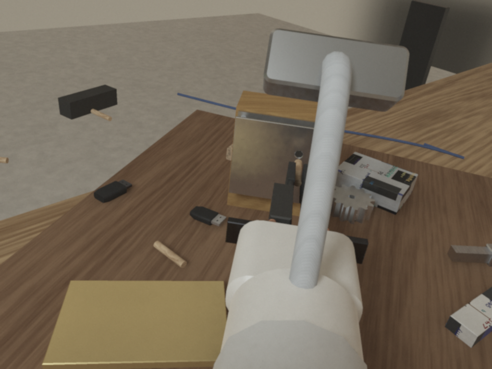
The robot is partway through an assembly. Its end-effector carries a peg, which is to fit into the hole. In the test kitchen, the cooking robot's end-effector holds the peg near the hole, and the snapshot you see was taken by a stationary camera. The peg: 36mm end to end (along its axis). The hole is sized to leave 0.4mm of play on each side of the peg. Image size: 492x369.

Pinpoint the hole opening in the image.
x=298, y=154
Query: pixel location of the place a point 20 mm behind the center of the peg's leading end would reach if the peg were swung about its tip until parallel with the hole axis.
x=297, y=173
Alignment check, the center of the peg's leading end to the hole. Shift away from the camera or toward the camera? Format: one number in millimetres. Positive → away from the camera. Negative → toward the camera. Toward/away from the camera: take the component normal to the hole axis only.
-0.6
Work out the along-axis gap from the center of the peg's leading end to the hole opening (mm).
14.5
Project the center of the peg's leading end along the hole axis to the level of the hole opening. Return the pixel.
x=298, y=155
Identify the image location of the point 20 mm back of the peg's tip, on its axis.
x=297, y=173
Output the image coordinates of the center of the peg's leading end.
x=298, y=162
